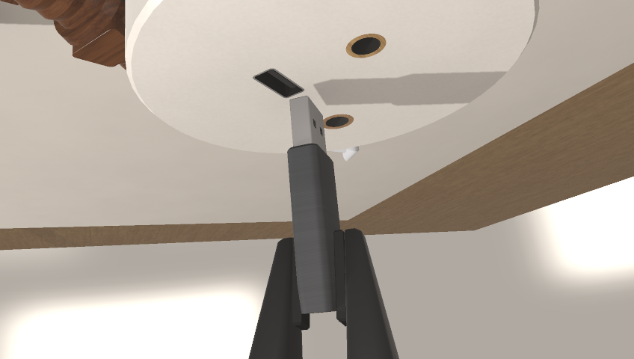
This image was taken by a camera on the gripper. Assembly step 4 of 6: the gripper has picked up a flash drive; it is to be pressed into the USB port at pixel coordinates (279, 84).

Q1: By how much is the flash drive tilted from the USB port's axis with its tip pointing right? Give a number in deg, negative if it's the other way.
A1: 2
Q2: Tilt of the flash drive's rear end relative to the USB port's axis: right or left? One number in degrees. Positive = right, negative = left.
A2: -2
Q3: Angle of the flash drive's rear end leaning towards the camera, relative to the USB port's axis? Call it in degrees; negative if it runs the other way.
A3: -1
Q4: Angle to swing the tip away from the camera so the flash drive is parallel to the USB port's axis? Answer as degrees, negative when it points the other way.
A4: 1
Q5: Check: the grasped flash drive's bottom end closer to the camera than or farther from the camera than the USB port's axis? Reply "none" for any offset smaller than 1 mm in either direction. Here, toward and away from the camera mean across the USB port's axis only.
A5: farther
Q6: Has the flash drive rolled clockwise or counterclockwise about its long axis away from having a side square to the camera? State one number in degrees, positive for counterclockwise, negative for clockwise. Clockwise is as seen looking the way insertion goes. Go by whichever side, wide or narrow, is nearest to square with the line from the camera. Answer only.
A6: 16
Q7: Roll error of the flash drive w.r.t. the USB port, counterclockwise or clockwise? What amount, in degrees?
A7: 13 deg clockwise
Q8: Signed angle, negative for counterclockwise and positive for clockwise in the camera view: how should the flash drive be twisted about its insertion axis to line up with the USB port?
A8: -13°
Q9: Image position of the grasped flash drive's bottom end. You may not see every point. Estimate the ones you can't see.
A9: (306, 107)
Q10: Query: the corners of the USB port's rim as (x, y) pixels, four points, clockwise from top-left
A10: (253, 77), (272, 68), (303, 90), (286, 97)
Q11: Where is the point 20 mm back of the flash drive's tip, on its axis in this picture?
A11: (314, 188)
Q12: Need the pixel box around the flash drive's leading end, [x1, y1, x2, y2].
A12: [288, 94, 323, 118]
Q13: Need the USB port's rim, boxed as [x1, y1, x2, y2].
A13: [253, 68, 303, 97]
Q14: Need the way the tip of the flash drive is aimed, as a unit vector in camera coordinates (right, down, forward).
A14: [-0.09, -0.95, 0.29]
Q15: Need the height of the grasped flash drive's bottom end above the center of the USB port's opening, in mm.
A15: 4
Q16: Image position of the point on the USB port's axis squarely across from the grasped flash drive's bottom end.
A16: (281, 98)
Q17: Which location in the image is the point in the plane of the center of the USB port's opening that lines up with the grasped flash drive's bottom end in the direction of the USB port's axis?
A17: (304, 94)
